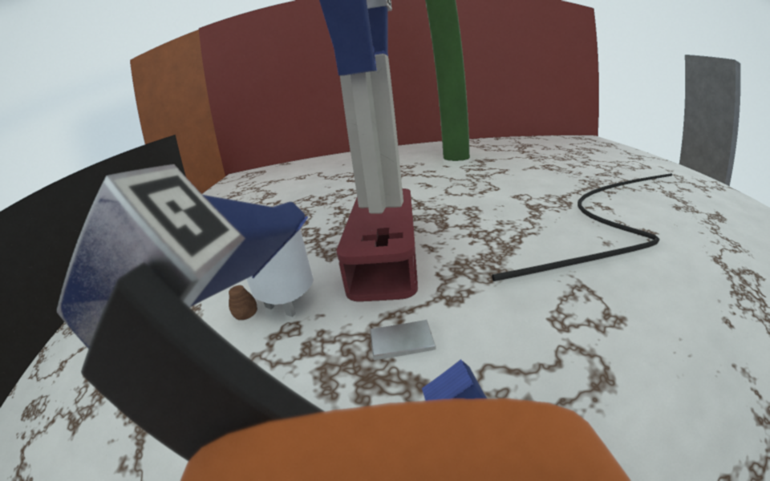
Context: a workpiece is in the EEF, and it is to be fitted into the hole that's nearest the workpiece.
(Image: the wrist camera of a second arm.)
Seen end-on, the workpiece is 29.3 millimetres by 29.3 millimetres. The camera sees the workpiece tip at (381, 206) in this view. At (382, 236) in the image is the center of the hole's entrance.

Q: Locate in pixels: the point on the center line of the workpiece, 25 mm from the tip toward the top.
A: (376, 170)
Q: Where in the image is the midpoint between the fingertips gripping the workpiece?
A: (366, 73)
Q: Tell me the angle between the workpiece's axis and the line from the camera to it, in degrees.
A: 70
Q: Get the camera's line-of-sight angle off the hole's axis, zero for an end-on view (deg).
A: 64
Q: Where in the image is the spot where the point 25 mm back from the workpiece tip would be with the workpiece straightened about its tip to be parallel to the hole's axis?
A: (376, 170)
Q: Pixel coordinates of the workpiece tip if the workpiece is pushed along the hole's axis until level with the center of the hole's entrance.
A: (385, 236)
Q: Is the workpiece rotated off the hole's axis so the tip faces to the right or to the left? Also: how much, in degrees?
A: 0°
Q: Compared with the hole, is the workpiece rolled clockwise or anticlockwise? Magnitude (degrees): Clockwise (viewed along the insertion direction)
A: 10° clockwise
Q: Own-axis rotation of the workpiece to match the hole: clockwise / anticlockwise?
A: Anticlockwise
